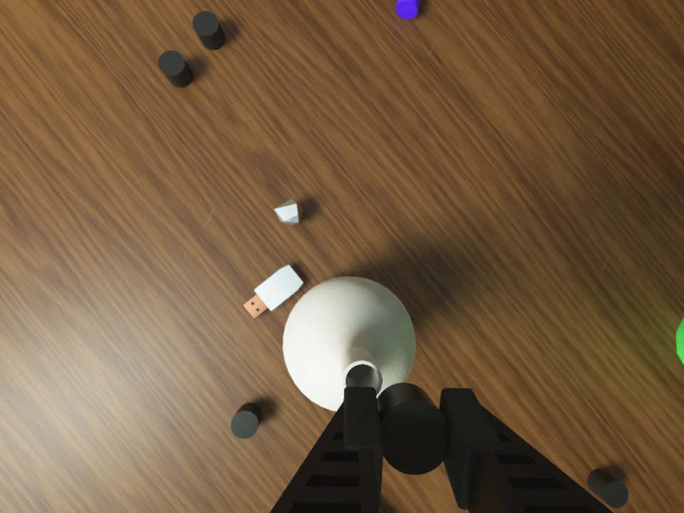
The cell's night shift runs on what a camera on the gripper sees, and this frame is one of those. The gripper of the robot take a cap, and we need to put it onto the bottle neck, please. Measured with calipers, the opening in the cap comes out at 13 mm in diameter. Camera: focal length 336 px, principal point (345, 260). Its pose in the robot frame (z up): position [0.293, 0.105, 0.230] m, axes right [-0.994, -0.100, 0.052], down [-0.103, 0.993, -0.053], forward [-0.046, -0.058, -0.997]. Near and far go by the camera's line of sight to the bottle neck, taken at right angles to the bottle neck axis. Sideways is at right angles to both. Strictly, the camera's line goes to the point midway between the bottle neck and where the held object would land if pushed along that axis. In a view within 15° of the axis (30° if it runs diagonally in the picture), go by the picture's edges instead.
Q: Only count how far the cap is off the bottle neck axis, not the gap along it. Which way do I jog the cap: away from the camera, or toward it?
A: toward
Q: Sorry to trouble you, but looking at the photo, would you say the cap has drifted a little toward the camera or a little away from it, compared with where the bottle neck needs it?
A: away
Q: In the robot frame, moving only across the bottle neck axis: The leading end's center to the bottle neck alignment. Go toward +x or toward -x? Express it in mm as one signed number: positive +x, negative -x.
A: 12.0
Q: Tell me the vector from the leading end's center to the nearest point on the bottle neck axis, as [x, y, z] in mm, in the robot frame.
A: [12.0, -7.1, 0.0]
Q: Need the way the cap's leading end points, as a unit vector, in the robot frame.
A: [-0.04, 0.00, -1.00]
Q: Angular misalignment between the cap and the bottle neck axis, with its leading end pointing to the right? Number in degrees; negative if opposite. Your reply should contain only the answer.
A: 2
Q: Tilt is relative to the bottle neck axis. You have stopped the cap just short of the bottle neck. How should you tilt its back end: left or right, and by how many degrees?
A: Right, 2°
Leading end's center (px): (403, 413)
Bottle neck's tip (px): (362, 381)
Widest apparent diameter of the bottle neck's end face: 42 px
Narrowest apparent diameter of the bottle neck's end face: 40 px
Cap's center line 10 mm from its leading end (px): (411, 429)
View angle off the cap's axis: 23°
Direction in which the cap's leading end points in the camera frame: [-0.01, 0.06, 1.00]
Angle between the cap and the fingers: 20°
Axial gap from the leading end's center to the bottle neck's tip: 2.3 mm
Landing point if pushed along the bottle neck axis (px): (401, 410)
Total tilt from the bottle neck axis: 3°
